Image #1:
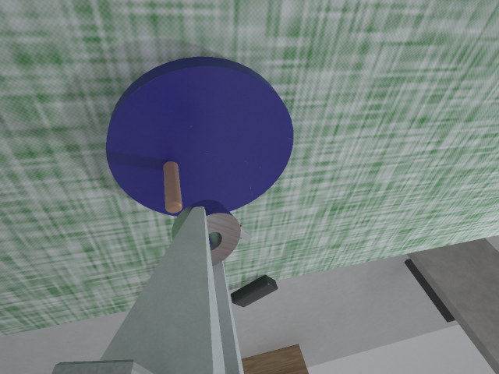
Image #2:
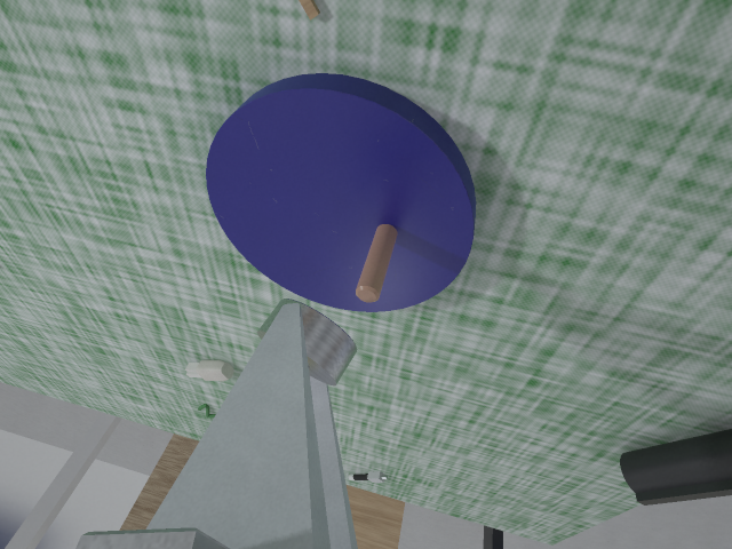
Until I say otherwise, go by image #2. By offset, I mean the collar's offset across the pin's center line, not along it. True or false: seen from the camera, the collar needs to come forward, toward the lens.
True
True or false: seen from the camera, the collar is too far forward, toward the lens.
False
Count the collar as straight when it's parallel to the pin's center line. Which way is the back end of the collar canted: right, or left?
It's canted left.
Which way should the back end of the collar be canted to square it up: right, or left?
It should be canted right.
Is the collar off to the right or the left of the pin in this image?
The left
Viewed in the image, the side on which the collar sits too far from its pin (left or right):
Left
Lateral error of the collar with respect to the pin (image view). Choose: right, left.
Left
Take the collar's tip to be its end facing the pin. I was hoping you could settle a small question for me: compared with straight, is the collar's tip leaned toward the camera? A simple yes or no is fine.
Yes
